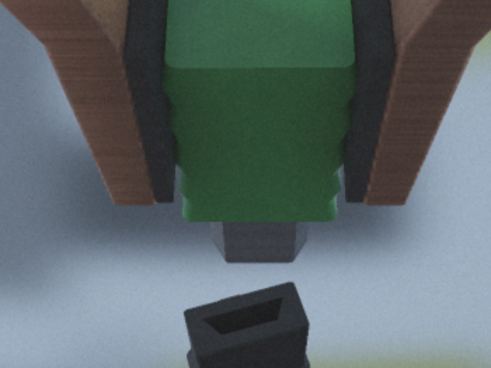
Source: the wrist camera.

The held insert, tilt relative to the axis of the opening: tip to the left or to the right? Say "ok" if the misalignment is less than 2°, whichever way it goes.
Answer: ok
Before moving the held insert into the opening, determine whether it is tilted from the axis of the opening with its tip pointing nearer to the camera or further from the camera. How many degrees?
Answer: 0°
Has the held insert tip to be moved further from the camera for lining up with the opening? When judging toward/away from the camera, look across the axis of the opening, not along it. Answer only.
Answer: yes
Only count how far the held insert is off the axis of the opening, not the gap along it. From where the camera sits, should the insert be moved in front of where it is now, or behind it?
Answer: behind
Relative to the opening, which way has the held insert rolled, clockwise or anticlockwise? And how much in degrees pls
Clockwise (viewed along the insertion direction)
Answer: 17° clockwise
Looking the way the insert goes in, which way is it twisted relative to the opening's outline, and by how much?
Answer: Clockwise, 17°
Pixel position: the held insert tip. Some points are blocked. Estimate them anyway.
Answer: (259,253)
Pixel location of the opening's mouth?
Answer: (246,317)
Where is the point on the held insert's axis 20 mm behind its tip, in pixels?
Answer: (259,175)
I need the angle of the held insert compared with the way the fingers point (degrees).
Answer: 0
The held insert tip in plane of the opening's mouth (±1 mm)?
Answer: no
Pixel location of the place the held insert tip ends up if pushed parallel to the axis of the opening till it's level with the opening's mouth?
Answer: (260,321)
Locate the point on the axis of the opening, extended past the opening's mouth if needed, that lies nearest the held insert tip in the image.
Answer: (243,248)
